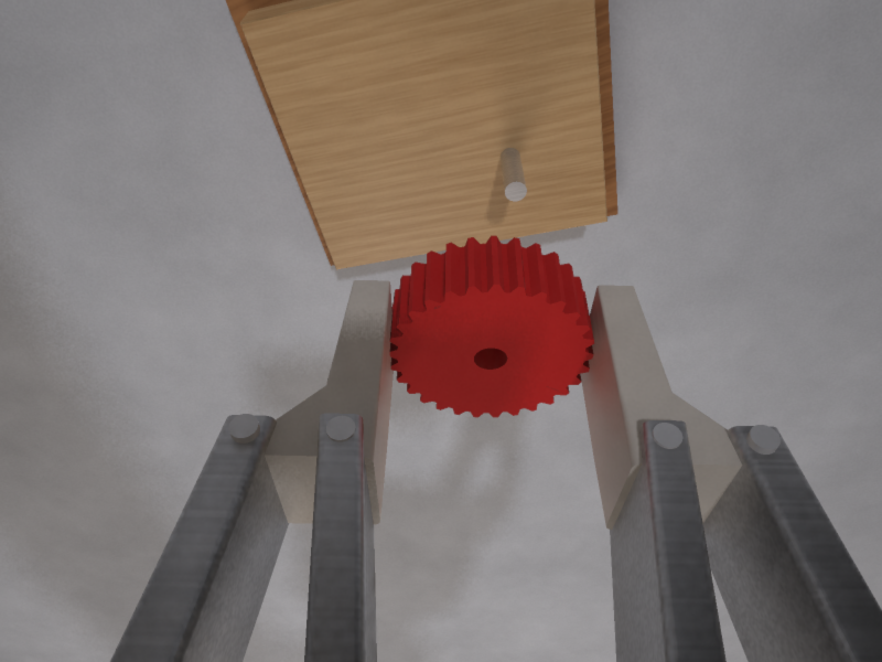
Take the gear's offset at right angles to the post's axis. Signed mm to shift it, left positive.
-9.7 mm
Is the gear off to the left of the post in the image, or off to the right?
It's off to the left.
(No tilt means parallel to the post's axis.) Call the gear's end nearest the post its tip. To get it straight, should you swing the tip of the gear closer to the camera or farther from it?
farther
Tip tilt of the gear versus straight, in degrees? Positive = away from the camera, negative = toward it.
-7°
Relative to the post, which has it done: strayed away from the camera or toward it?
away
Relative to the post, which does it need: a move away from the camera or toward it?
toward
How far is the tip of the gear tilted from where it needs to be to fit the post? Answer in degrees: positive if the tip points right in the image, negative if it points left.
+2°
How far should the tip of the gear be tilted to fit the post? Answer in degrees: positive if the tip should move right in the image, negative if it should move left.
-2°
